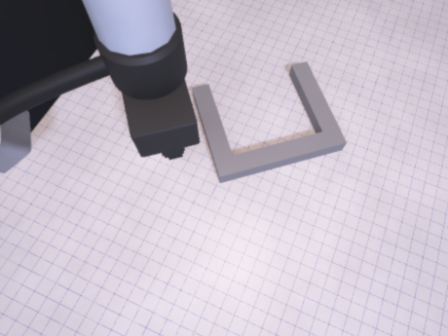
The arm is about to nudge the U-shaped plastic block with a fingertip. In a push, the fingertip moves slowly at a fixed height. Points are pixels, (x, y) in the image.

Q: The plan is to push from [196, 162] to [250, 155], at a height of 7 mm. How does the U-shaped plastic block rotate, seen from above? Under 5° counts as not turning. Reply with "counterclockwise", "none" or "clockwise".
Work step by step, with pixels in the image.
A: In the image, it goes mostly right.
The center of mass is at [270, 129].
The push's line passes below the center of mass.
Pushing right, below the center of mass, turns it counterclockwise.
Answer: counterclockwise
